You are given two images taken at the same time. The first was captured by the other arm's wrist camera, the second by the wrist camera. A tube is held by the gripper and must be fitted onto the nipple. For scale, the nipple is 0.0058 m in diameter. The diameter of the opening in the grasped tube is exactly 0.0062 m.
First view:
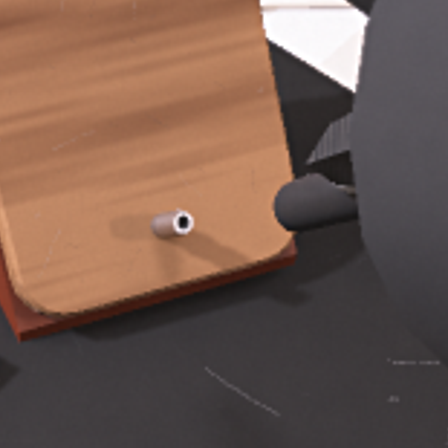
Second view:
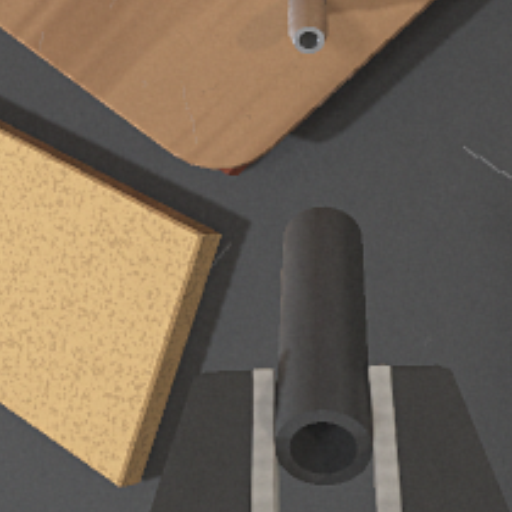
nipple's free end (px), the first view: [183, 222]
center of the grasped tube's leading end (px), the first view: [295, 207]
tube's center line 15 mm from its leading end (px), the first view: [342, 194]
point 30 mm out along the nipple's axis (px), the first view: [244, 213]
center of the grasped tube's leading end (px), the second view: [322, 238]
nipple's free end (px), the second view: [308, 40]
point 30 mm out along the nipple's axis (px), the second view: [312, 155]
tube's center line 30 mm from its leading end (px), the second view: [323, 414]
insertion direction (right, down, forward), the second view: [0.06, -0.51, 0.86]
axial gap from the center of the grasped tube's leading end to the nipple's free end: 0.0481 m
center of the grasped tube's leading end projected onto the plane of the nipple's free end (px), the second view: [315, 36]
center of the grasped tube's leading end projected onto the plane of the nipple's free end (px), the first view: [188, 222]
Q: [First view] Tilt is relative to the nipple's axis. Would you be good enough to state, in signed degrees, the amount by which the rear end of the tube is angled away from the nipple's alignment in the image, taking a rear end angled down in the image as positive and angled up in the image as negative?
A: -4°
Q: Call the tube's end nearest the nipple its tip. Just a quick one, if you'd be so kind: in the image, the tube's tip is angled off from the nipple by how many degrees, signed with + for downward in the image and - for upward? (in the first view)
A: +4°
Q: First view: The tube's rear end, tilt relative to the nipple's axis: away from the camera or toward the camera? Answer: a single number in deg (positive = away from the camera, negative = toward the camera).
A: 2
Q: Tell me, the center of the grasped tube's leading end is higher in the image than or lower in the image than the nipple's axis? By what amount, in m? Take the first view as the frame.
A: lower, 0.0002 m
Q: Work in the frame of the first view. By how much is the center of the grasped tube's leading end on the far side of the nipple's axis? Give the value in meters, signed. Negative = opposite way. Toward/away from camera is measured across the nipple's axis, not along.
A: 0.0011
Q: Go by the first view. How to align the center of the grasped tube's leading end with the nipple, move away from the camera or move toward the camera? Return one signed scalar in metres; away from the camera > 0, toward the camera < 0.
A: -0.0011
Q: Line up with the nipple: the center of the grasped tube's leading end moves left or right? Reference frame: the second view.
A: left
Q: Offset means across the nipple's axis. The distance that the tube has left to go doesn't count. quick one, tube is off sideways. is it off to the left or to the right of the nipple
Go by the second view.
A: to the right
